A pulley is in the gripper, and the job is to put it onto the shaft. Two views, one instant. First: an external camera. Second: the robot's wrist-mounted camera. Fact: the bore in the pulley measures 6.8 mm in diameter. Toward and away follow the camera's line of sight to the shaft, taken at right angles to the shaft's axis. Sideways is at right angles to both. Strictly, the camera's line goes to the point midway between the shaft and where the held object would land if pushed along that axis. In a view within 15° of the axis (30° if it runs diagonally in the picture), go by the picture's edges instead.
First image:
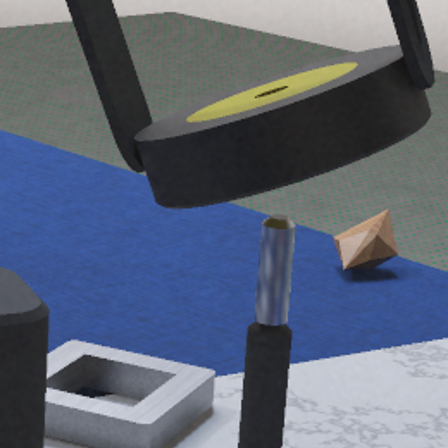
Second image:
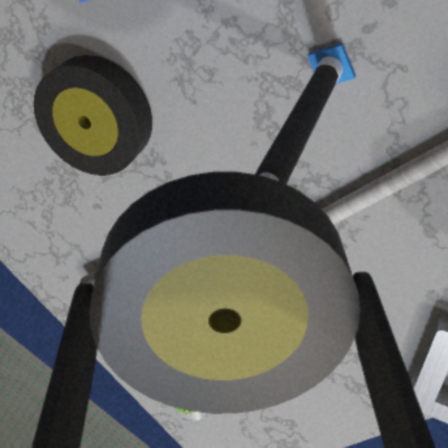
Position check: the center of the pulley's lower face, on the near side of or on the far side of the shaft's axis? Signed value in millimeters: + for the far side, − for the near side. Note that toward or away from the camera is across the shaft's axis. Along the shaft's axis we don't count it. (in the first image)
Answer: 3.5
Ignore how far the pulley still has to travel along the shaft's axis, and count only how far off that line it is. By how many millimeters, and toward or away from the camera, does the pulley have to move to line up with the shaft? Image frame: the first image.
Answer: 3.5 mm toward the camera.
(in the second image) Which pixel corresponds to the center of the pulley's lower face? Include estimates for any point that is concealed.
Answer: x=222, y=272
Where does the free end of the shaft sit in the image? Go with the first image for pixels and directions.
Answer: x=279, y=216
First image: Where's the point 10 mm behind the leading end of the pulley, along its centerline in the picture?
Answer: x=277, y=109
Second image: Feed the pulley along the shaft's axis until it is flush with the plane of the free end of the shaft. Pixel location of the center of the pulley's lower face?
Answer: x=238, y=243
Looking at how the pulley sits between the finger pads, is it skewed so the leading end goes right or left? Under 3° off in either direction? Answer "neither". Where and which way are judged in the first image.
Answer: neither
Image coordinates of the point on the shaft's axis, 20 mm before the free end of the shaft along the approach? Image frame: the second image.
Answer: x=210, y=291
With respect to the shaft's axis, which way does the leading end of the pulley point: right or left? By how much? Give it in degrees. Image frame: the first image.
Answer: 22.4° right
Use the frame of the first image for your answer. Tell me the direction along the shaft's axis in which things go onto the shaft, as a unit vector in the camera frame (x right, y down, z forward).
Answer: [-0.06, 0.95, 0.30]
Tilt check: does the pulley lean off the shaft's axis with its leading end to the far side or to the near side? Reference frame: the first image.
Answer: near side
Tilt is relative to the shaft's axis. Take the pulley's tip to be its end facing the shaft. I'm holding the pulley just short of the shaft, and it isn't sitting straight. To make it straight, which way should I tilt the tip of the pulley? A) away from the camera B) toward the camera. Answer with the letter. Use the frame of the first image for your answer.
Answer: A
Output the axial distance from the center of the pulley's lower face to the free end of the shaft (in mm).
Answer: 10.3
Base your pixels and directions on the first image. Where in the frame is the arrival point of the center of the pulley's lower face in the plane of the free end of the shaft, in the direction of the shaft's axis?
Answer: x=288, y=212
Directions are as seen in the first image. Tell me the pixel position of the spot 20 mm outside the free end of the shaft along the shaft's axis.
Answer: x=288, y=112
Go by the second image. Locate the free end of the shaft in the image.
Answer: x=242, y=231
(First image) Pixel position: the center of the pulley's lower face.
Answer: x=293, y=160
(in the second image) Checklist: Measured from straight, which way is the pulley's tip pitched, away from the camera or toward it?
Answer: The tip is pitched 9.1° away from the camera.
